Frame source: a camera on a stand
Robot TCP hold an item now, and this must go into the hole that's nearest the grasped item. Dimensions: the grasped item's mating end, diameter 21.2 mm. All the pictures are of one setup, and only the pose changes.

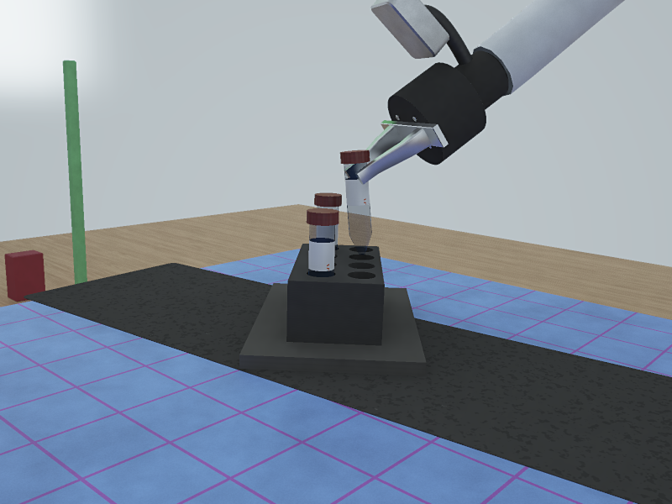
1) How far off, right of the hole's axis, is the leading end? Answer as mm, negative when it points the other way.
1
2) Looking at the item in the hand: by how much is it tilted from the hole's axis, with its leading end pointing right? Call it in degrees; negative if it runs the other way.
6
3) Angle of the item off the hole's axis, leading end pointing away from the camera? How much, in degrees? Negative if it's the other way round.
0
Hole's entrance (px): (361, 257)
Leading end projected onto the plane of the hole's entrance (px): (362, 257)

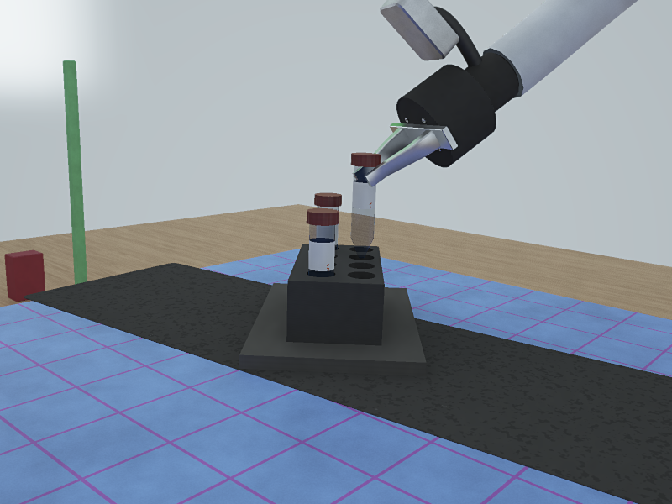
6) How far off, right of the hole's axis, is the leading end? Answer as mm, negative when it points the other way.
0
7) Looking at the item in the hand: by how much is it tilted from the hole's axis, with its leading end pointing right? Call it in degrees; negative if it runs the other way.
0
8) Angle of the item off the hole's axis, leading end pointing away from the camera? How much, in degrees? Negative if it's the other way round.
1
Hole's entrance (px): (361, 257)
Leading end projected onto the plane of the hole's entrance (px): (361, 257)

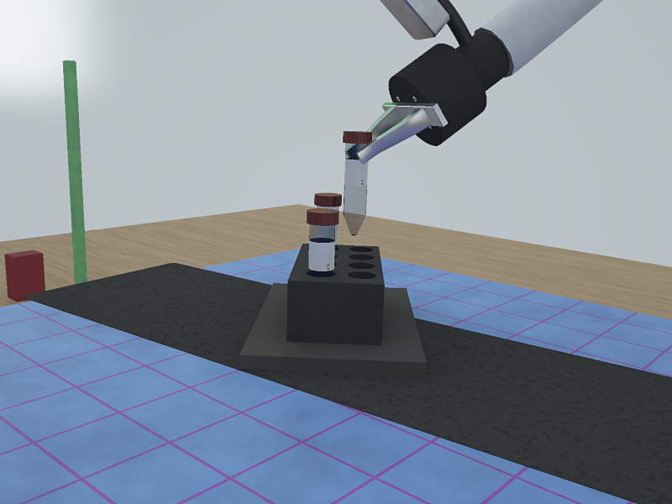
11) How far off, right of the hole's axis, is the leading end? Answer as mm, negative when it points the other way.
-8
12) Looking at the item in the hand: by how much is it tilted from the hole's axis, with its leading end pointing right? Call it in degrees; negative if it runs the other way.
0
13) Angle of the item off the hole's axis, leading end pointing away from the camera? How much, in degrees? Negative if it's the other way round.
0
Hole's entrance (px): (361, 257)
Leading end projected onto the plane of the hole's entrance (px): (353, 255)

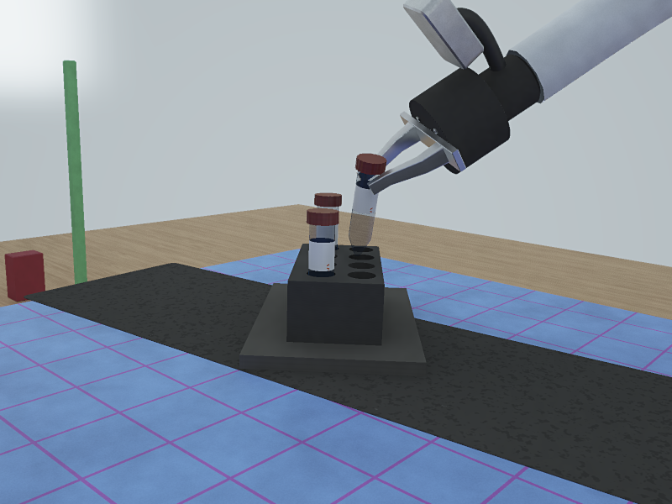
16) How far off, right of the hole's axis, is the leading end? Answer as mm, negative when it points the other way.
-4
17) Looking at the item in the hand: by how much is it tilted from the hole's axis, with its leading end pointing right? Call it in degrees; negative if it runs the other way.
-6
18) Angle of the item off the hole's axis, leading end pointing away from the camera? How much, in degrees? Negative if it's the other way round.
15
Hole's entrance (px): (361, 257)
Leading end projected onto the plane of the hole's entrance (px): (357, 256)

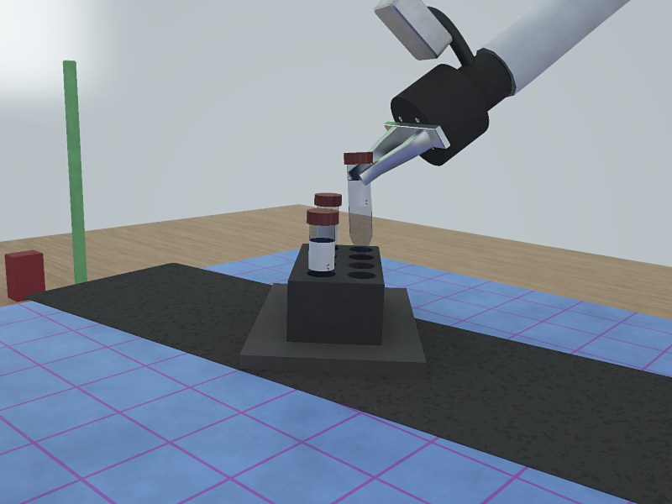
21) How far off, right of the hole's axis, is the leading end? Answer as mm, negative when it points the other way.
1
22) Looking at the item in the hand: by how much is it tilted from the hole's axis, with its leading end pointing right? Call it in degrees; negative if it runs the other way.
4
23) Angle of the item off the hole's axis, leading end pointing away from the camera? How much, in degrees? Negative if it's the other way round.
-3
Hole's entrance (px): (361, 257)
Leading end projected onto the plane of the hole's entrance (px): (361, 257)

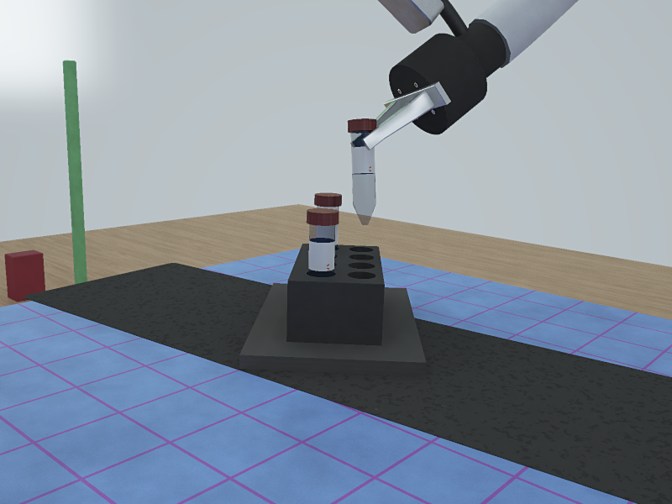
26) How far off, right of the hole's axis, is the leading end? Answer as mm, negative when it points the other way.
2
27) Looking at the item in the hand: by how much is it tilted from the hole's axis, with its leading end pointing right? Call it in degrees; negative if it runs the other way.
4
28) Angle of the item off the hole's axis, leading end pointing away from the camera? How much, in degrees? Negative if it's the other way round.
-8
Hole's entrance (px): (361, 257)
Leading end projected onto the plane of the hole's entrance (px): (363, 257)
